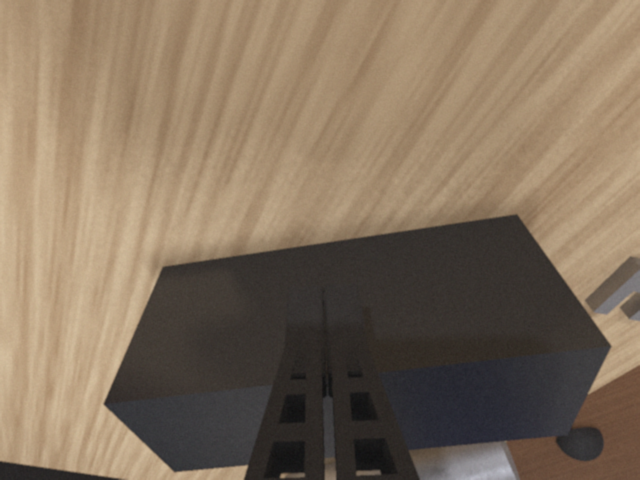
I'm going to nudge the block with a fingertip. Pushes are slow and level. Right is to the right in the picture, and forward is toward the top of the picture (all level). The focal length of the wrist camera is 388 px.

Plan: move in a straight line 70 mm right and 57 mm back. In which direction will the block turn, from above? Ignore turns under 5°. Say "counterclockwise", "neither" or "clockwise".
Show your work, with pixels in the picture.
The push goes from (324, 297) to (518, 401).
In the picture, it goes mostly right.
The center of mass is at (346, 343). Projected to the push's height, it's at (351, 408).
The push's line passes above the center of mass.
Pushing right, above the center of mass, turns it clockwise.
Answer: clockwise

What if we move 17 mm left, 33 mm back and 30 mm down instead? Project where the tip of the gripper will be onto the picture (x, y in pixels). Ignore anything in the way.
(275, 299)

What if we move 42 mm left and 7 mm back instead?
(169, 316)

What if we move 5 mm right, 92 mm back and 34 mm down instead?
(331, 375)
